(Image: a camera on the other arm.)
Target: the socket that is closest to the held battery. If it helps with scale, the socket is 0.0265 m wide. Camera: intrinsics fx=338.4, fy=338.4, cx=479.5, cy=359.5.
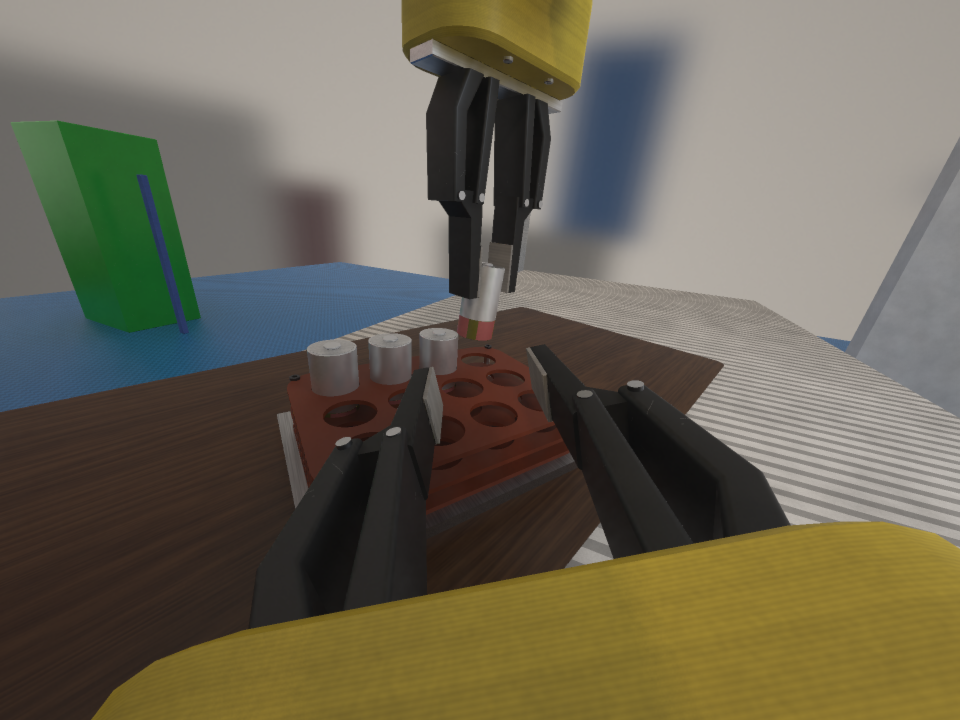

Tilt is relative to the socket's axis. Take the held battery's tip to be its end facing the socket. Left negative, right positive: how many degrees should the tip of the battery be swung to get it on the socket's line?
5.1°
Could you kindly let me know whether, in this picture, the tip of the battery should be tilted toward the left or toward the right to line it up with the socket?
The tip should be tilted toward the right.
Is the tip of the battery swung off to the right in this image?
No.
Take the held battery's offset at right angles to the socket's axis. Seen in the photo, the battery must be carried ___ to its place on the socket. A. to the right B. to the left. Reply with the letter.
A
